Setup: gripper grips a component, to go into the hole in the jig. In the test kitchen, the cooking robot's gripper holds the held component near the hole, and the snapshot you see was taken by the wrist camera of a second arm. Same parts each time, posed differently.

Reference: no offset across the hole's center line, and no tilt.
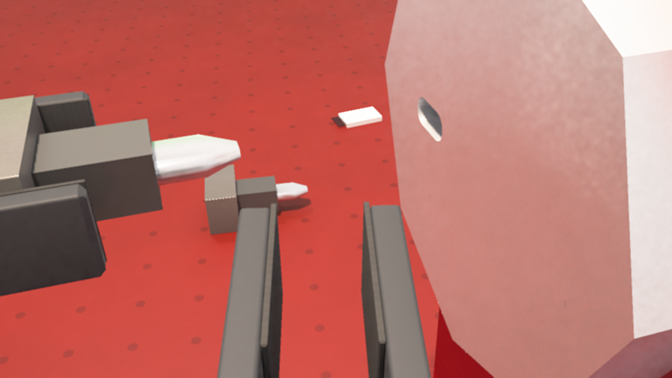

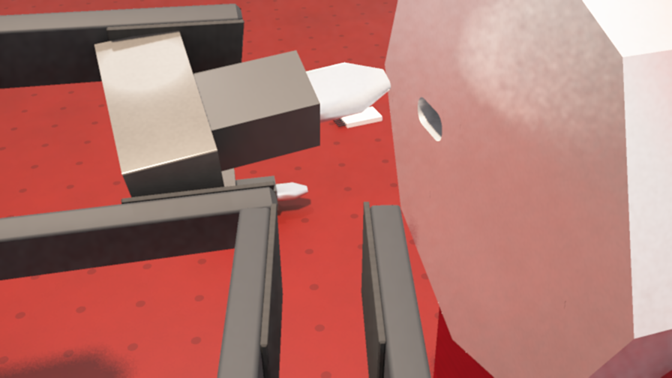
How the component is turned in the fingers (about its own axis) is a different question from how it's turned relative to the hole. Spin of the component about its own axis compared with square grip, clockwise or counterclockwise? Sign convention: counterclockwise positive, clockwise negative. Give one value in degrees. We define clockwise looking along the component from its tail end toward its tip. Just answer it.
+10
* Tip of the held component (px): x=386, y=79
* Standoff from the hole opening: 11.1 mm

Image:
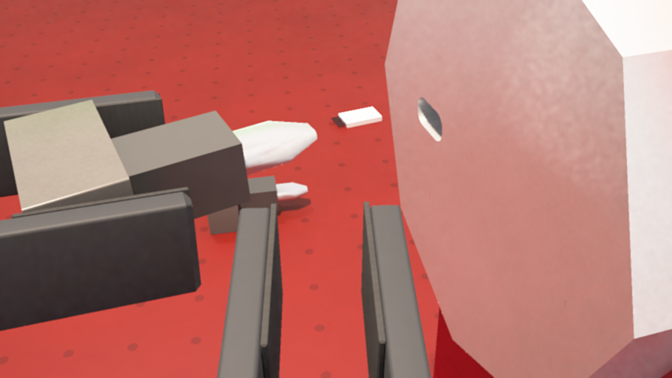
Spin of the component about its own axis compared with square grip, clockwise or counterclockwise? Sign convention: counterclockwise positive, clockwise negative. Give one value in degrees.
0
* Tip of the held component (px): x=311, y=131
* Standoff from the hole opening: 28.9 mm

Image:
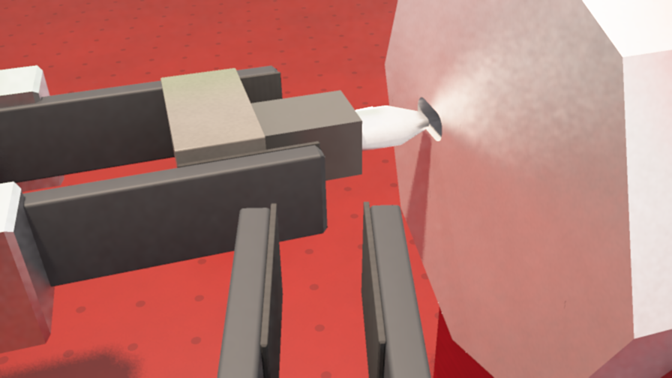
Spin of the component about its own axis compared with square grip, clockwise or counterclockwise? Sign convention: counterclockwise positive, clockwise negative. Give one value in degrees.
0
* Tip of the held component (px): x=424, y=119
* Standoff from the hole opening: 1.3 mm

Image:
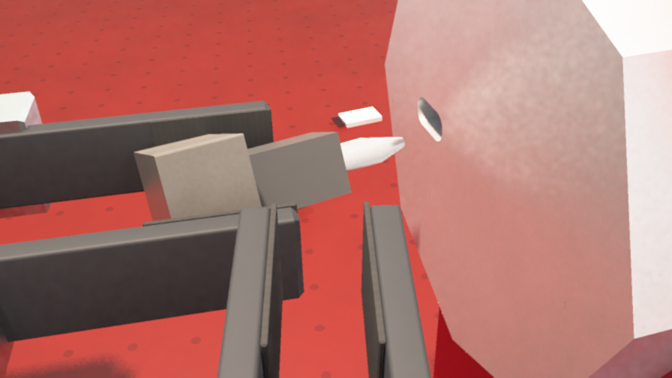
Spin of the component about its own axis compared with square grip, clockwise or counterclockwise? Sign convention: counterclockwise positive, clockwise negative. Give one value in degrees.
+26
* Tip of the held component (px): x=399, y=141
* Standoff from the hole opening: 7.2 mm

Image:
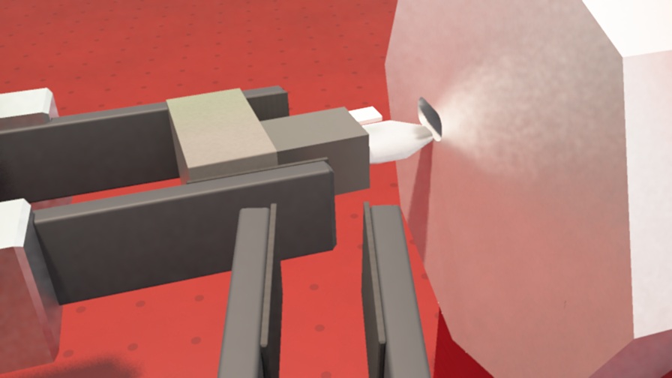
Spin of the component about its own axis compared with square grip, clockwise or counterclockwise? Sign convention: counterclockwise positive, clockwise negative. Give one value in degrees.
0
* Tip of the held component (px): x=428, y=133
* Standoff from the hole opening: 0.3 mm

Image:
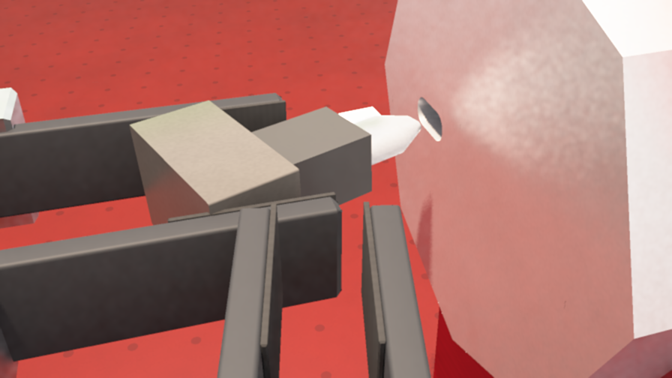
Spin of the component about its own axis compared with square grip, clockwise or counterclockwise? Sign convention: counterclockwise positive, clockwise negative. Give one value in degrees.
0
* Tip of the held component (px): x=413, y=123
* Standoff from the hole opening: 6.0 mm

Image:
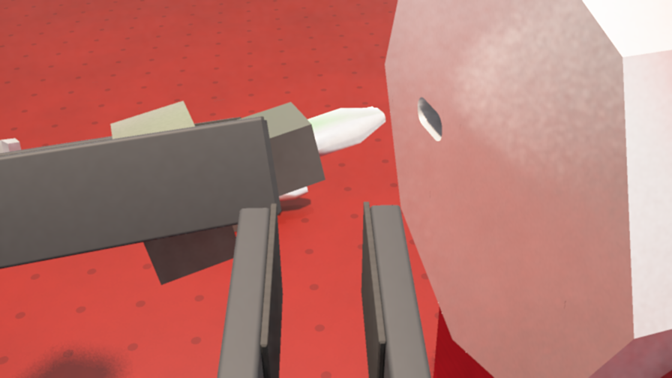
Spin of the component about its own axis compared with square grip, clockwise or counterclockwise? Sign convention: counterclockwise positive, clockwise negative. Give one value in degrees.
-19
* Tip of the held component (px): x=380, y=114
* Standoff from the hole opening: 11.7 mm
